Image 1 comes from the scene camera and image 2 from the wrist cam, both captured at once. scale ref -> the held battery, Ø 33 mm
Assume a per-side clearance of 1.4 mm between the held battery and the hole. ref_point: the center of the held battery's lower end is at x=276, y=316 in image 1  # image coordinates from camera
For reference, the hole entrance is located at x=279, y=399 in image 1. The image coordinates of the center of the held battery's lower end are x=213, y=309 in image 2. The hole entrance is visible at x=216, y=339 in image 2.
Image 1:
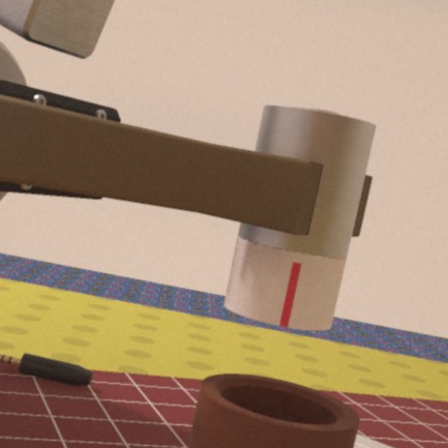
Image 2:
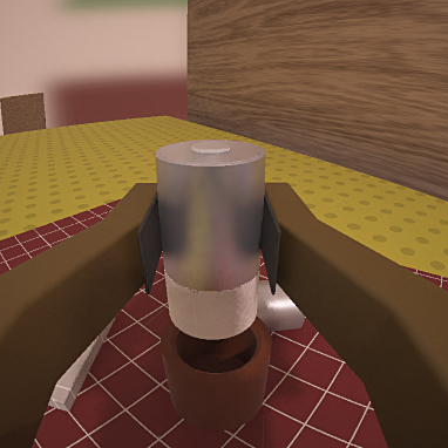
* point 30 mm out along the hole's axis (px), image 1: x=300, y=304
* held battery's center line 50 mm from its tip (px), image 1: x=311, y=152
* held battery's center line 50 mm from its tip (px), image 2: x=210, y=184
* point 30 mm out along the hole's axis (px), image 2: x=215, y=286
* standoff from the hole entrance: 24 mm
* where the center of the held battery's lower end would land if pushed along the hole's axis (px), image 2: x=214, y=350
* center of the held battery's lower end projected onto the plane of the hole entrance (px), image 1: x=260, y=392

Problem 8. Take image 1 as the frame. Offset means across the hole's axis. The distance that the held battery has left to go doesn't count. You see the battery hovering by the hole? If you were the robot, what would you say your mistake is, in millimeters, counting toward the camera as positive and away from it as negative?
-3 mm

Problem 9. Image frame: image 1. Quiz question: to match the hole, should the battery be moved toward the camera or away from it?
Toward it
